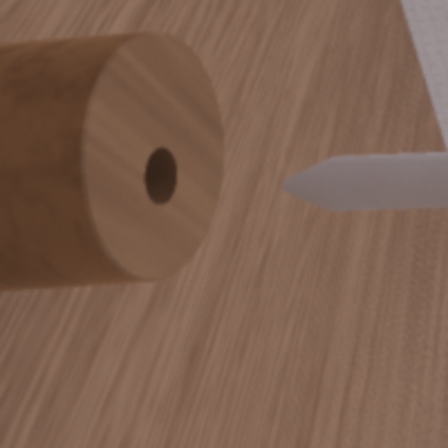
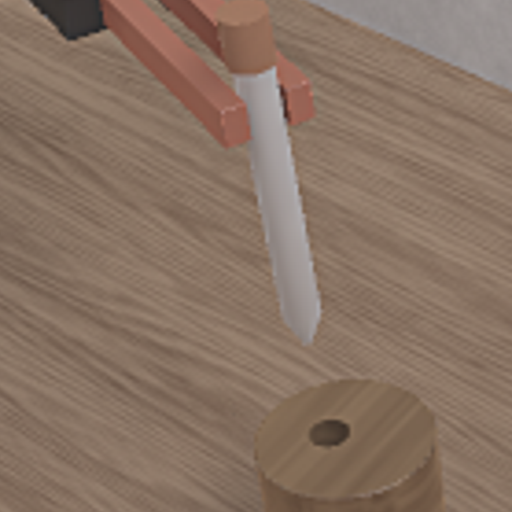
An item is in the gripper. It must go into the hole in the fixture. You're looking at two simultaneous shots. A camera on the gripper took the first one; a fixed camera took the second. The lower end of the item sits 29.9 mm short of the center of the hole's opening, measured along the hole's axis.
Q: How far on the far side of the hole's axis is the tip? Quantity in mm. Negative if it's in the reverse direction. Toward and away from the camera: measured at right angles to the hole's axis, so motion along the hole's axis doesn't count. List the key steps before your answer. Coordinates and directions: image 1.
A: Image 1: tip at [286, 185], hole at [161, 176]
Image 2: tip at [307, 341], hole at [329, 433]
Let g be the gap along the axis, d the offset away from image 1's camera, and s the offset downward in image 1
s ≈ 3.9 mm
In image 1 it looks 23.0 mm out along the axis: 0.86 g + 0.5 d - 0.01 s = 23.0
In image 2 it looks 26.9 mm out along the axis: 0.77 g - 0.62 d + 0.16 s = 26.9
Solving: g = 29.9 mm, d = -5.3 mm
=> -5.3
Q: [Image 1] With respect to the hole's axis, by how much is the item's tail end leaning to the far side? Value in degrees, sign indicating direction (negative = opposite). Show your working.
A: If it were straight, the item would be seen about 67° from end-on
It's seen about 68° from end-on
Its tail end leans 68 - 67 = 1° to the far side, so its tip points to the near side
=> 1
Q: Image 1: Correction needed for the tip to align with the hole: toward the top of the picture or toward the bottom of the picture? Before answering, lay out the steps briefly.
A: Tip at [286, 185], hole at [161, 176]
Gap along the axis ≈ 29.9 mm
Pushed straight in, it lands at [146, 195]
Its miss has a component of 18.6 px toward the bottom of the picture
Scale that way ≈ 4.75 px/mm
Offset = 18.6 / 4.75 = 3.9 mm
=> Up
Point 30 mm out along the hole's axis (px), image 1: [296, 166]
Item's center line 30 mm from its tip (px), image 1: [428, 180]
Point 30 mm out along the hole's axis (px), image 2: [317, 353]
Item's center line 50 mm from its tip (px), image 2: [278, 199]
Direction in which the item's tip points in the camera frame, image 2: [0.06, 0.75, 0.66]
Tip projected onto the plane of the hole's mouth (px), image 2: [319, 420]
